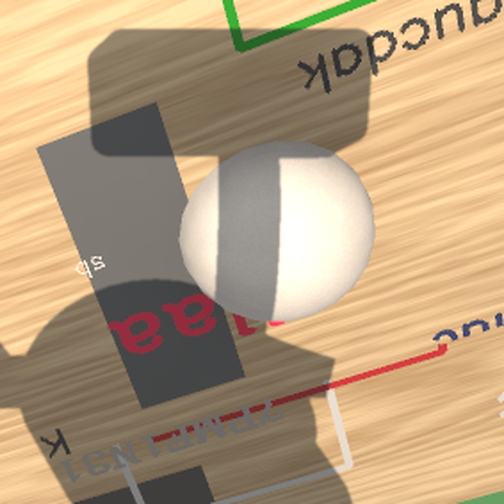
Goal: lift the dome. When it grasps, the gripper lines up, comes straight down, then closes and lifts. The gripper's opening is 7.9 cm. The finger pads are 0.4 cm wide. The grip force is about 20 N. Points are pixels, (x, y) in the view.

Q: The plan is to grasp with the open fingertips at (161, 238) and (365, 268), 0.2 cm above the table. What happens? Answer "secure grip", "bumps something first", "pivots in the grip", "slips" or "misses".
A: secure grip
